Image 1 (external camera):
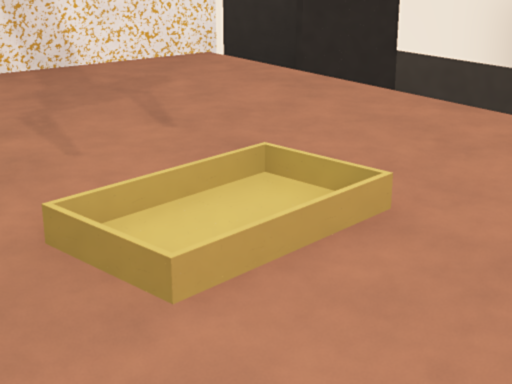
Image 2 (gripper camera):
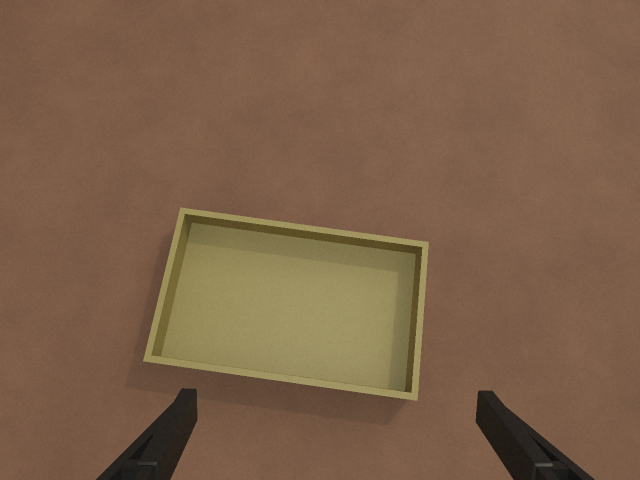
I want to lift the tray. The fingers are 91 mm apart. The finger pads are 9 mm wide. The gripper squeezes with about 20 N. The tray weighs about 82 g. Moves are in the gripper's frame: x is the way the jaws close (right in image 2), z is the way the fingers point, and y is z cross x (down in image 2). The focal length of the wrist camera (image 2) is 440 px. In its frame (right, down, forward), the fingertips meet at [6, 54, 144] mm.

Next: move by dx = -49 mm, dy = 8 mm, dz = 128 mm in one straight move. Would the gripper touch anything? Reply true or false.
false

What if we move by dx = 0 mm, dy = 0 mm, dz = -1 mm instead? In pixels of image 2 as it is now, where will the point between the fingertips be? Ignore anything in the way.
[338, 406]

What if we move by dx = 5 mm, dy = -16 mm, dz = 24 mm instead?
[347, 333]

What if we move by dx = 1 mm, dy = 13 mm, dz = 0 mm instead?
[339, 440]

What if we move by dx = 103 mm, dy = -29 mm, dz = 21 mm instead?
[614, 304]

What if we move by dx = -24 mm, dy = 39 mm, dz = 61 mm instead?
[276, 413]

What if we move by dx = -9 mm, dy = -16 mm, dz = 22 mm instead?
[309, 332]

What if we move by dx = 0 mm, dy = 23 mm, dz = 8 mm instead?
[334, 455]

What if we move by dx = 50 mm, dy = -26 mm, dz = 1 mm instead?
[495, 328]
